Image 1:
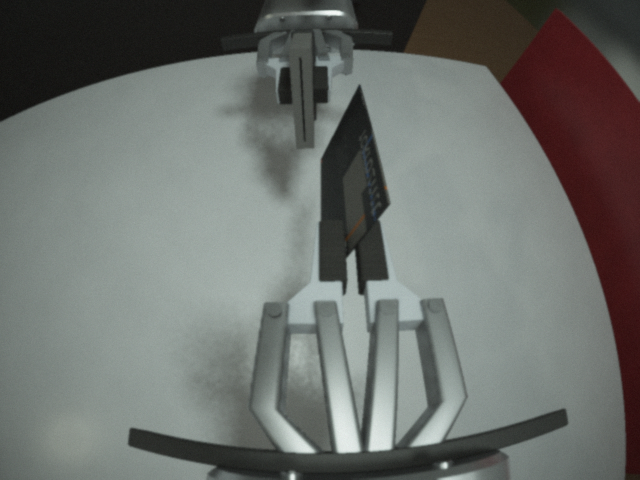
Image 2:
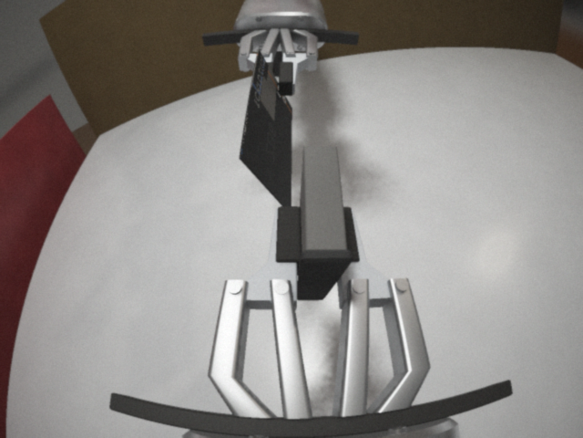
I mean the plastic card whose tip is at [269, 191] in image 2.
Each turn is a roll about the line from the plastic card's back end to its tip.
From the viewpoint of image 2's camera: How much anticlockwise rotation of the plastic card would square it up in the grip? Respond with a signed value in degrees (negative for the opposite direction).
-22
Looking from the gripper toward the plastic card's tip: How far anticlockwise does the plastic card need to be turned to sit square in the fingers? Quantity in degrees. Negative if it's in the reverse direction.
+22
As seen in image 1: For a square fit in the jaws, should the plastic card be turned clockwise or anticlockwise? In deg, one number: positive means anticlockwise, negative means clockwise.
+22
